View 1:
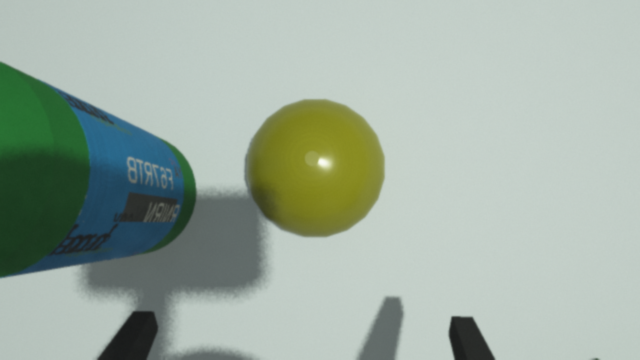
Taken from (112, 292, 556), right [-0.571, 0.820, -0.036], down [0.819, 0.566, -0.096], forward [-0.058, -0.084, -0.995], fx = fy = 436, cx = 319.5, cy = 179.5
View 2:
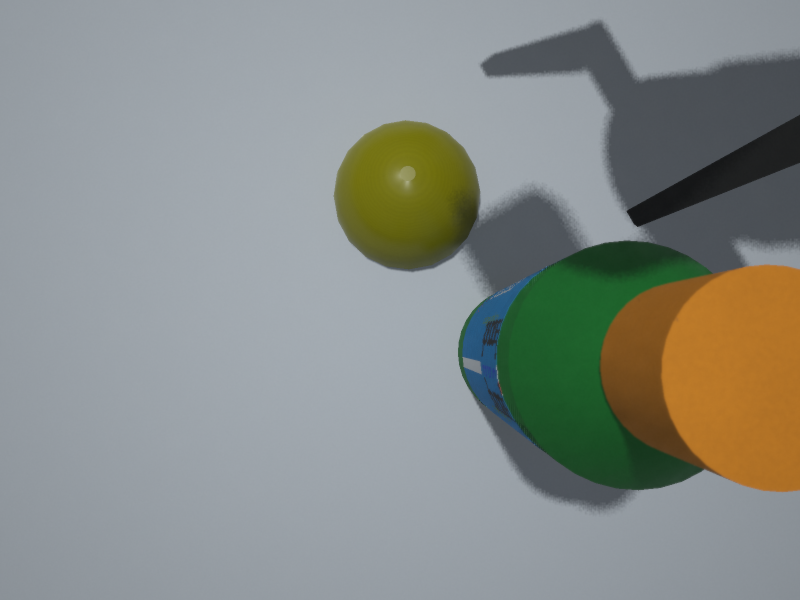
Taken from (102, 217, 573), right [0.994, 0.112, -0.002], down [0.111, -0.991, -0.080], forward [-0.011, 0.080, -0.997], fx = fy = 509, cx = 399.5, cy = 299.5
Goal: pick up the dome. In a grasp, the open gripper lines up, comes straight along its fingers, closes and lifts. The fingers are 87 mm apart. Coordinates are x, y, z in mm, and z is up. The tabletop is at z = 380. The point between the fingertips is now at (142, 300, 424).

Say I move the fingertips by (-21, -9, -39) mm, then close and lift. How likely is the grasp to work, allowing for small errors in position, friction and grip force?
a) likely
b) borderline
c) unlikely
c

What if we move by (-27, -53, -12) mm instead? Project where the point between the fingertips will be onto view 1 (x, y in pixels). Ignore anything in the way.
(223, 153)
